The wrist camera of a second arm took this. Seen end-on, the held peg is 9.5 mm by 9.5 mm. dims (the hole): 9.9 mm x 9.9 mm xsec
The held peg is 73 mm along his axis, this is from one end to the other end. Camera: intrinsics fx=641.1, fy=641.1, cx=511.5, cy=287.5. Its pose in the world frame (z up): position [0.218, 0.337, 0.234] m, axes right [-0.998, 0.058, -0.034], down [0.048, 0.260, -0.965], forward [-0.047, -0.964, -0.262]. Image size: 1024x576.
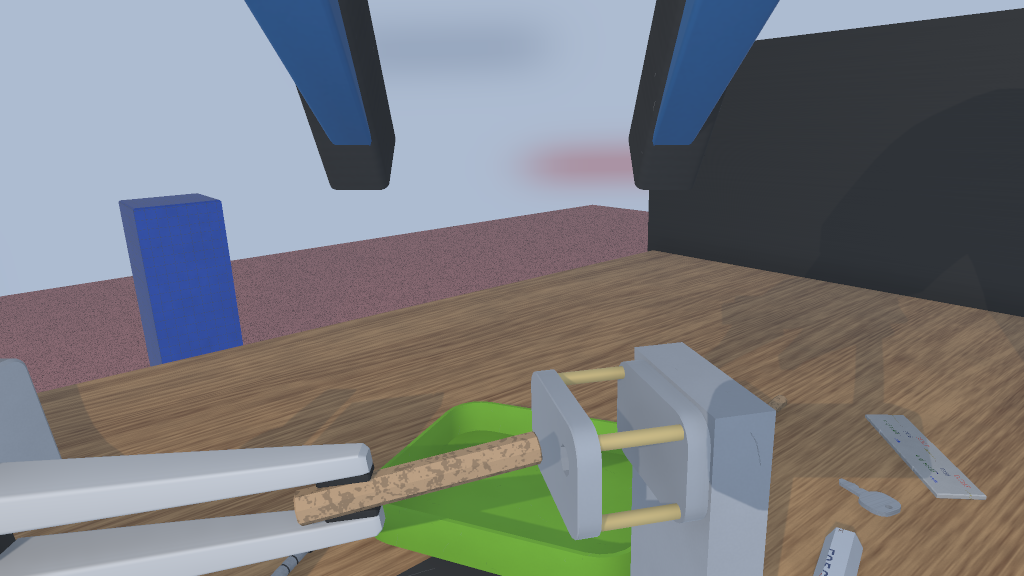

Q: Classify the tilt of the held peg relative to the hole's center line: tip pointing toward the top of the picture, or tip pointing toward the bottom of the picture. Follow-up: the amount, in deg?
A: 6.4° up

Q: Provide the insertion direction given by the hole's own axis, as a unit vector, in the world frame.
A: [-0.99, -0.14, 0.00]

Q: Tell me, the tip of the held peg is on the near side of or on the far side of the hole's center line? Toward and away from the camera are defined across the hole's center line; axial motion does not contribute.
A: Near side

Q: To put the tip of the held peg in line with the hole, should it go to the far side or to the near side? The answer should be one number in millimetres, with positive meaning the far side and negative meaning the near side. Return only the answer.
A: 7.6

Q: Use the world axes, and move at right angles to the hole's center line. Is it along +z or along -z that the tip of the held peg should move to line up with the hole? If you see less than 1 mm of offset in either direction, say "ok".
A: -z

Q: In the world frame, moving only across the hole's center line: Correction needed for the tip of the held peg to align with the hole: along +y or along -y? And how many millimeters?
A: 3.9 mm -y

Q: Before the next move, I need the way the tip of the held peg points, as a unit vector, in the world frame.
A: [-0.98, -0.18, 0.10]

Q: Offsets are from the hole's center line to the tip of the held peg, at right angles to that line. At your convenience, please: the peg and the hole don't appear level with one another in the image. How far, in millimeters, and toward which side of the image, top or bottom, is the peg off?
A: Toward the top, 5.1 mm

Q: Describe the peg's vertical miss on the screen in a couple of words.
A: Too far up
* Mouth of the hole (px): x=564, y=460
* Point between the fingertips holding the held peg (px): x=375, y=488
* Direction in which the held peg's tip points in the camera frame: [0.96, -0.20, 0.20]
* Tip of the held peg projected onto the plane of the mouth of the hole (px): x=567, y=443
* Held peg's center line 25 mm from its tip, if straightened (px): x=458, y=457
